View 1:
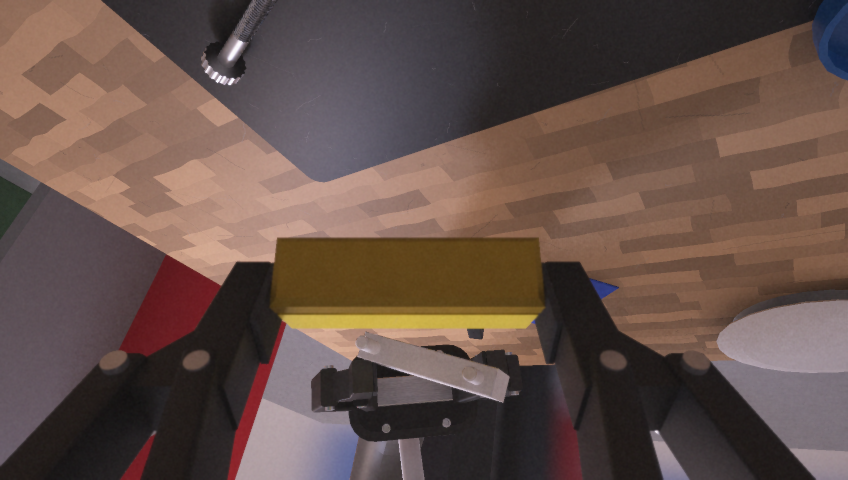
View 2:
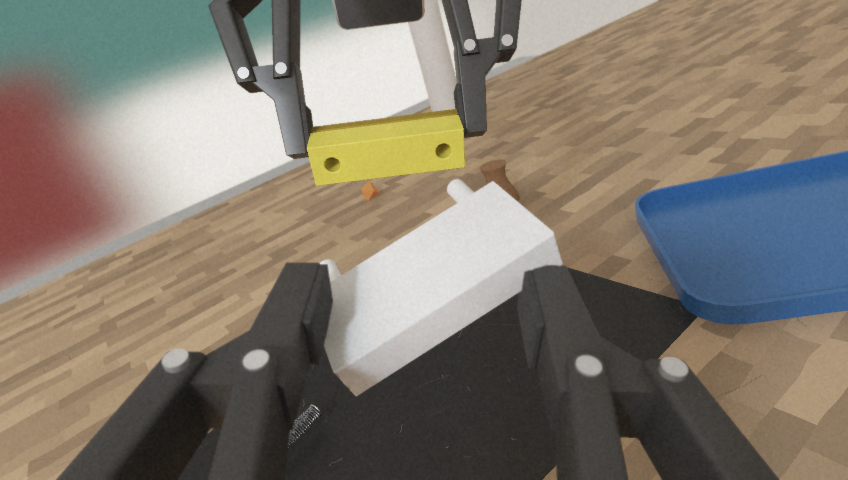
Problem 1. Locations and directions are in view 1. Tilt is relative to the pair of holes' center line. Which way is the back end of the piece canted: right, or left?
It's canted right.
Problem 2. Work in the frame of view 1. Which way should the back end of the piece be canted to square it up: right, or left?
It should be canted left.
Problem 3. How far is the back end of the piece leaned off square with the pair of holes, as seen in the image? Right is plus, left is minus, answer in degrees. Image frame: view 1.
18°
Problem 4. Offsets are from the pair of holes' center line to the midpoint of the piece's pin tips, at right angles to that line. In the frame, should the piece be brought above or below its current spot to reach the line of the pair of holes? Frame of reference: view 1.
Above
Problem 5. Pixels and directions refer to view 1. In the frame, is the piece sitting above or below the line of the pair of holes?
Below
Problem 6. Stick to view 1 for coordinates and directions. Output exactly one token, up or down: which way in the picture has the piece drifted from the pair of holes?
down
